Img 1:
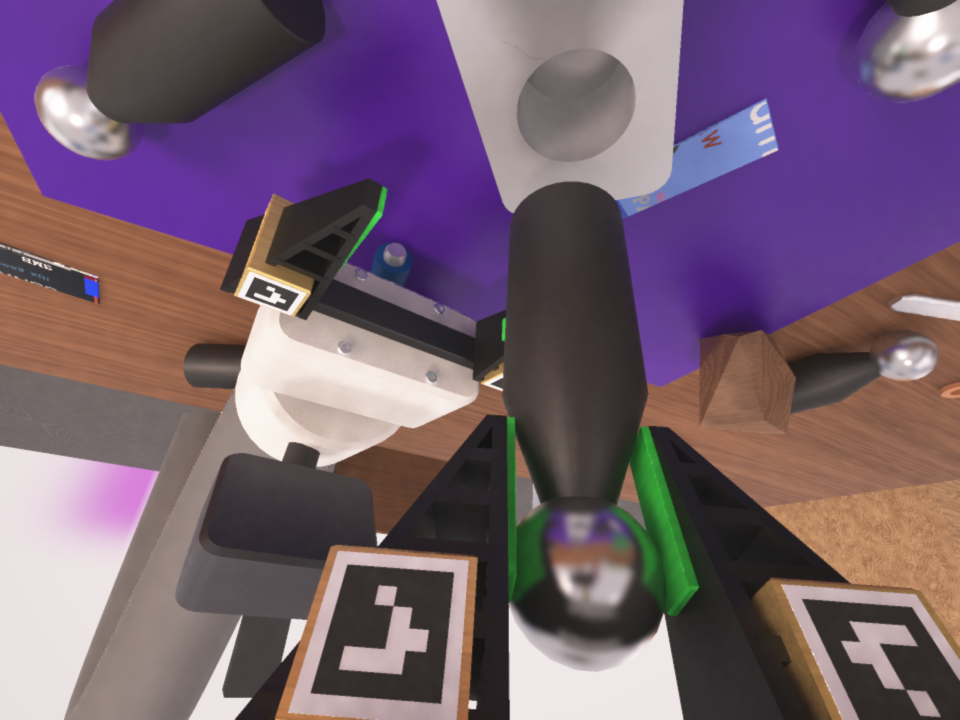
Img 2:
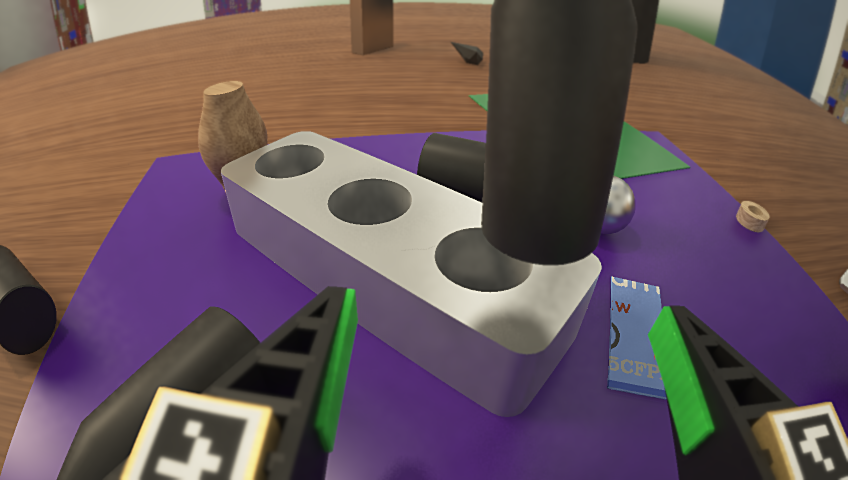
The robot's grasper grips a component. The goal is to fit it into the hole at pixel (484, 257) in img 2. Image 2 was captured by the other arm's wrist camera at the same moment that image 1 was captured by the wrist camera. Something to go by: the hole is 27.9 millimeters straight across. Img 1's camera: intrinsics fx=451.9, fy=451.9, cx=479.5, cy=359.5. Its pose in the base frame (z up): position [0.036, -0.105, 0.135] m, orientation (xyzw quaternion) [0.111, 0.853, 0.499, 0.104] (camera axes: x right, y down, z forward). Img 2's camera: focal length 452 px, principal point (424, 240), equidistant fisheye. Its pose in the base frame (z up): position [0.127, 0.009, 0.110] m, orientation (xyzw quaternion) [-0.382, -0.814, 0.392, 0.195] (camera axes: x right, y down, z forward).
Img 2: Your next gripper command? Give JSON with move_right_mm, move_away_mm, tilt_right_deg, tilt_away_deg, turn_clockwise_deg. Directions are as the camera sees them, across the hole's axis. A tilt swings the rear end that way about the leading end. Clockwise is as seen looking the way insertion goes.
{"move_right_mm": -12.9, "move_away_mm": 11.5, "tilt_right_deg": 3, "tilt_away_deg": -2, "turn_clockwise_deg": 0}
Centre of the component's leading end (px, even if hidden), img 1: (564, 227)
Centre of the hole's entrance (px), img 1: (574, 111)
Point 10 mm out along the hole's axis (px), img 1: (576, 138)
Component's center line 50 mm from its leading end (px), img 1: (573, 406)
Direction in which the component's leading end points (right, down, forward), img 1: [0.07, -0.84, 0.53]
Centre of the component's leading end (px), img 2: (540, 229)
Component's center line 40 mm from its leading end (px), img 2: (561, 56)
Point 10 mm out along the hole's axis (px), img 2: (488, 228)
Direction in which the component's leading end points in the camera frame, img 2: [0.02, 0.82, 0.58]
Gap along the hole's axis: 2.1 cm
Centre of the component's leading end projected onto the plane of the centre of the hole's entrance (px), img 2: (526, 293)
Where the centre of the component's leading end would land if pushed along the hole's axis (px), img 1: (563, 172)
